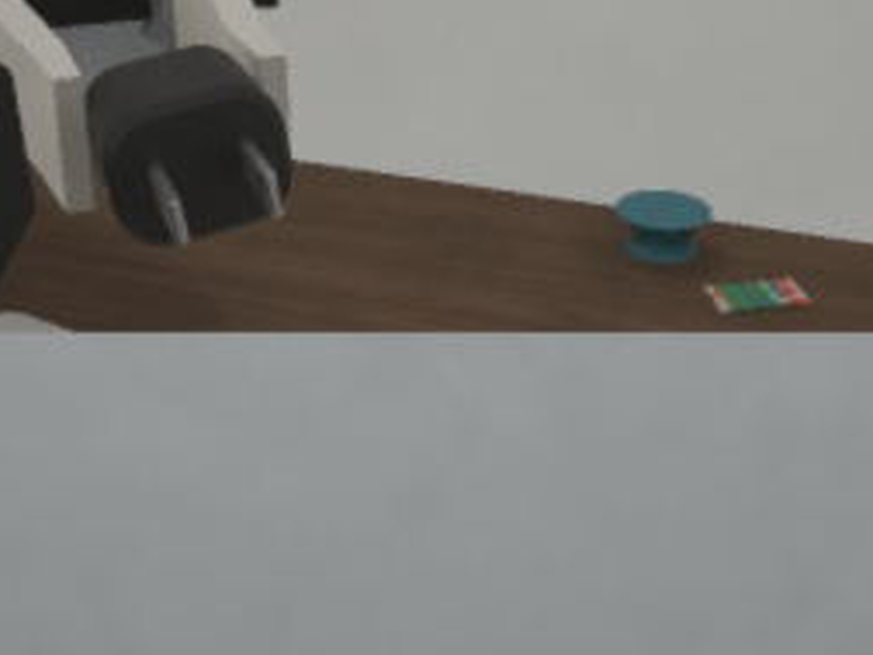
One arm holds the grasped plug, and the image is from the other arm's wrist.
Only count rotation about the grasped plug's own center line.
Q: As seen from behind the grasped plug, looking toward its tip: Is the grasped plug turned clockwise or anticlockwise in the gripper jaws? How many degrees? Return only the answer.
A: 9° clockwise

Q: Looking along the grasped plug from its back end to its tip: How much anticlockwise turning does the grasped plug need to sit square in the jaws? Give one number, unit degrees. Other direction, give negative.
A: +9
